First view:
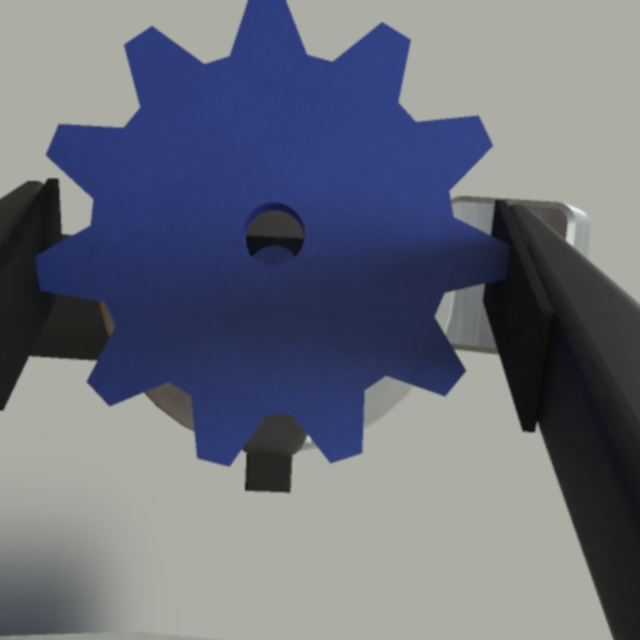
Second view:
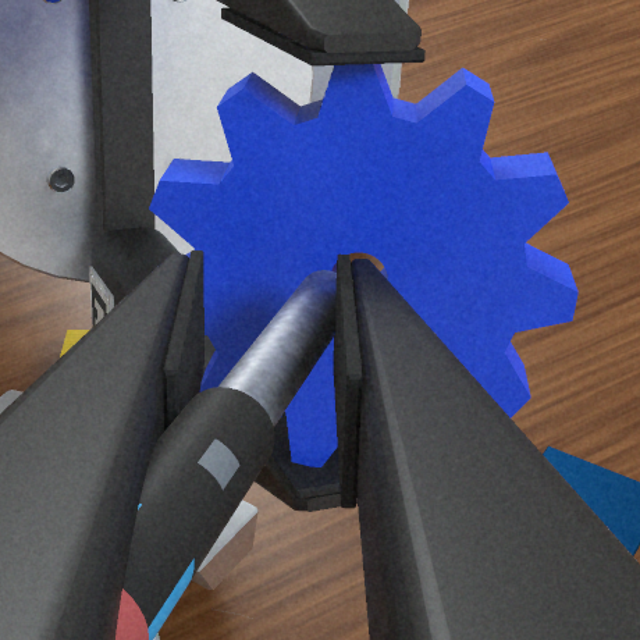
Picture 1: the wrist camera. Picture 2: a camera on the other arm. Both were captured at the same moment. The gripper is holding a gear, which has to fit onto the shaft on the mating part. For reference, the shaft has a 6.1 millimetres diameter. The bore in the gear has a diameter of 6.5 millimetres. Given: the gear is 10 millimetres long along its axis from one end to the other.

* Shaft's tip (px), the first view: (274,271)
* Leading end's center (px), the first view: (274,239)
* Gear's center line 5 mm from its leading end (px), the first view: (274,236)
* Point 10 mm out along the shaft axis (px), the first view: (274,250)
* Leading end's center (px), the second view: (358,280)
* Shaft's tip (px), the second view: (326,296)
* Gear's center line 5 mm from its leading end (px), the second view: (360,265)
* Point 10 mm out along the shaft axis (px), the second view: (348,267)
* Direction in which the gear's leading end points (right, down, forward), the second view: [-0.05, 0.41, -0.91]
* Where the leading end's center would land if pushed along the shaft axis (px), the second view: (345,299)
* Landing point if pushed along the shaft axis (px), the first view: (274,253)

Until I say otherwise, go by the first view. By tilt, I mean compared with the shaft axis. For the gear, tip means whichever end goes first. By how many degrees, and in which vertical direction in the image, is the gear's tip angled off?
11° up

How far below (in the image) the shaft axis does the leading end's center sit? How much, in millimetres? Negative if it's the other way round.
-2.1

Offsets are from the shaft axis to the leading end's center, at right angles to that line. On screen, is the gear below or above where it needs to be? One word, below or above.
above

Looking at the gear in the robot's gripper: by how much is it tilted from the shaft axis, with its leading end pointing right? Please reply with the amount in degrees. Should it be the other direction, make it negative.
+1

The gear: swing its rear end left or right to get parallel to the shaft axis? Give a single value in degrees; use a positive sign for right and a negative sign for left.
+1

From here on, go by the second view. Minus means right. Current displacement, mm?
-2.1 mm
